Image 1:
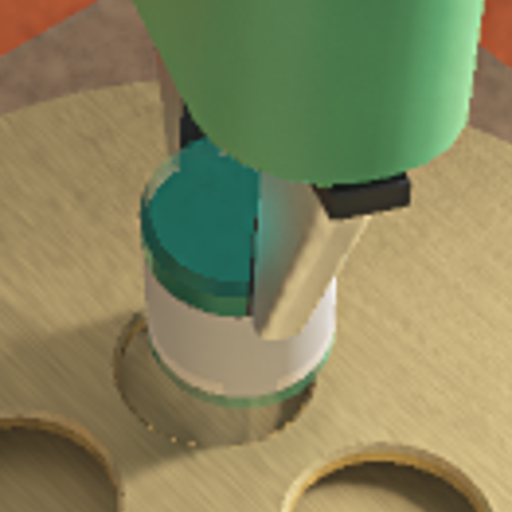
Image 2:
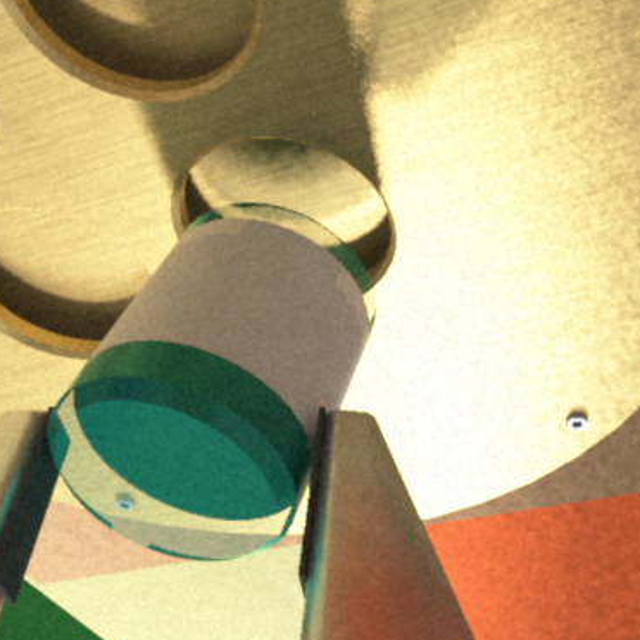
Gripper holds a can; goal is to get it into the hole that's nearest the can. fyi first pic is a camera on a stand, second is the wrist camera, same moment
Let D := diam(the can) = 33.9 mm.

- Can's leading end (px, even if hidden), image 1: (240, 332)
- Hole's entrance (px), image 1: (214, 365)
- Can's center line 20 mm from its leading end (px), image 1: (239, 275)
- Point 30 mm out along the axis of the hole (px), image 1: (218, 259)
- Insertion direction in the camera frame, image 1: [0.07, 0.74, 0.67]
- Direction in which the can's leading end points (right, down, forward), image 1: [0.13, 0.63, 0.77]
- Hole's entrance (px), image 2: (284, 229)
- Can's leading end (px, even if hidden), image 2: (279, 283)
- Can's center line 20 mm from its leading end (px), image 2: (231, 367)
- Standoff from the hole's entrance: 7 mm
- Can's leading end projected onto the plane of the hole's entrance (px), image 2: (289, 252)
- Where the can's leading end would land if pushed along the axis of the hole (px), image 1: (239, 358)
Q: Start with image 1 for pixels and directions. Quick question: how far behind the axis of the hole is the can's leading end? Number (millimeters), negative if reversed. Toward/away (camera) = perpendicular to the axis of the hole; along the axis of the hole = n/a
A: 2
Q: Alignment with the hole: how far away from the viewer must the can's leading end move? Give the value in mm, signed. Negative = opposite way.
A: -2
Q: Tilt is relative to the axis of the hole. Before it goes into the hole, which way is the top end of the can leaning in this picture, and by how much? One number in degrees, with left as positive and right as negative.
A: 2°
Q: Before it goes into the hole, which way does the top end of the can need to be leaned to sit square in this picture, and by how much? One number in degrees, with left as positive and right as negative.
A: -2°
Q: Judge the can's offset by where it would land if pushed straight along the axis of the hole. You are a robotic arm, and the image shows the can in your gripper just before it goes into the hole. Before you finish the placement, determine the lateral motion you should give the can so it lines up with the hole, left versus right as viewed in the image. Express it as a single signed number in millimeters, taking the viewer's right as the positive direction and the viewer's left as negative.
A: -5 mm
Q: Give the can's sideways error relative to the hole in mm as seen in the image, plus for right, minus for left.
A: +5 mm
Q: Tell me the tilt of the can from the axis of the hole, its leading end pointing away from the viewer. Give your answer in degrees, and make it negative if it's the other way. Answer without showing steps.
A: 9
